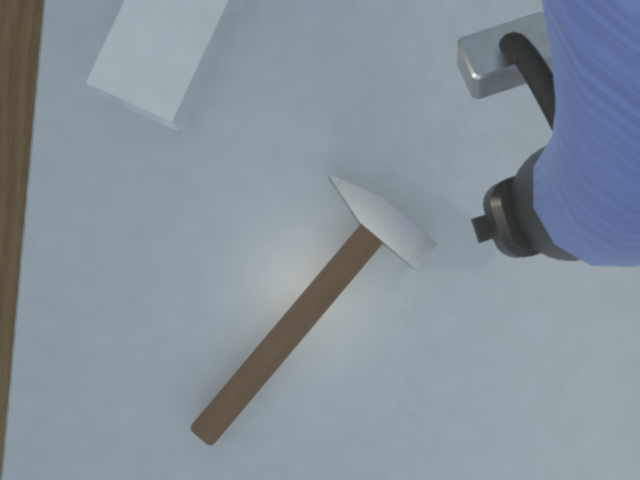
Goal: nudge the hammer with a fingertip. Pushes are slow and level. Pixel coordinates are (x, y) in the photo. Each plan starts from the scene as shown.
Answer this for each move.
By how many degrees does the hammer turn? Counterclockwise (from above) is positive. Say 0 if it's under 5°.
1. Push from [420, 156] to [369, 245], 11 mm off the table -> 0
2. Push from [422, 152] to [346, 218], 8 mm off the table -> 33
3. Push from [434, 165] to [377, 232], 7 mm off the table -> 0
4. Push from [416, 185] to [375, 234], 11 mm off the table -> 0
